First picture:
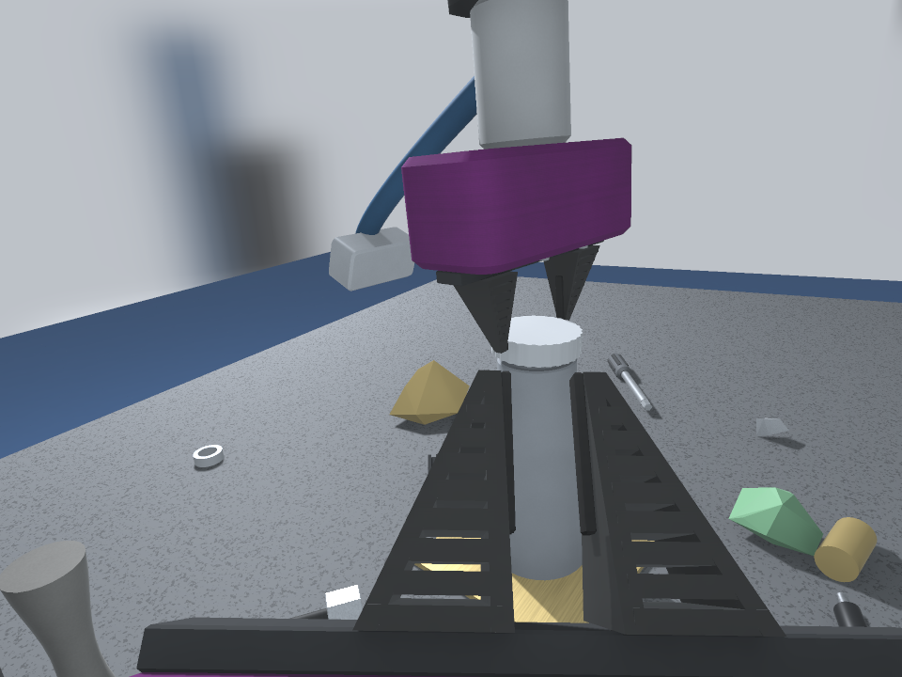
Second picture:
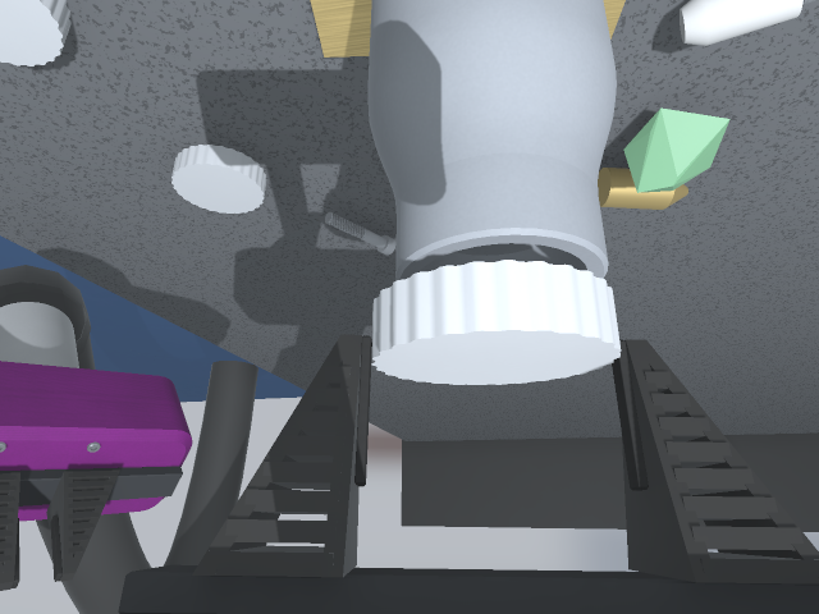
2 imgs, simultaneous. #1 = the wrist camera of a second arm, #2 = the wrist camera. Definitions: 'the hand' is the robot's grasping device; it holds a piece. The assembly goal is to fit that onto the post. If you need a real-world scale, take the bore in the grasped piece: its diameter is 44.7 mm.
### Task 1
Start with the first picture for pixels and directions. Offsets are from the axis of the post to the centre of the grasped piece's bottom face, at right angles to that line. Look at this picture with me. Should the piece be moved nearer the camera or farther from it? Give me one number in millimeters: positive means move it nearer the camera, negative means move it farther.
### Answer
-2.4 mm
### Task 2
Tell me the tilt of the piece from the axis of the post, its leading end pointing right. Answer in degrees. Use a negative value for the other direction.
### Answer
-2
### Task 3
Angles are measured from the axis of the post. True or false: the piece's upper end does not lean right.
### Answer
false
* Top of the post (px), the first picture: [536, 356]
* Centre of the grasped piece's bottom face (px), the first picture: [535, 350]
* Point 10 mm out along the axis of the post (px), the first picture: [536, 340]
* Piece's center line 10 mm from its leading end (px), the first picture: [536, 333]
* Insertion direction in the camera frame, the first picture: [0.06, 0.94, 0.32]
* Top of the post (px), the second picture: [498, 283]
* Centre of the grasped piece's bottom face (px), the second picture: [489, 307]
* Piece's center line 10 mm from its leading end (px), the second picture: [491, 353]
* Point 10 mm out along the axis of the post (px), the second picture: [501, 328]
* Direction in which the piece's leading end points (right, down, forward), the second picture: [0.00, -0.95, 0.32]
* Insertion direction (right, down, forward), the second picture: [0.01, -0.93, 0.36]
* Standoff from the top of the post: 5.0 mm
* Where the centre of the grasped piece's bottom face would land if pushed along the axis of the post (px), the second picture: [487, 285]
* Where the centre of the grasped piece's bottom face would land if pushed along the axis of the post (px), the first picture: [535, 358]
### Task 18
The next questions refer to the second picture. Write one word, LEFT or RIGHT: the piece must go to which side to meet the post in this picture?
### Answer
RIGHT
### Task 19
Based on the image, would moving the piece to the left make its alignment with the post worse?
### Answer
Yes
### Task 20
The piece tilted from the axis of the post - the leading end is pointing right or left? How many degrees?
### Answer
0°
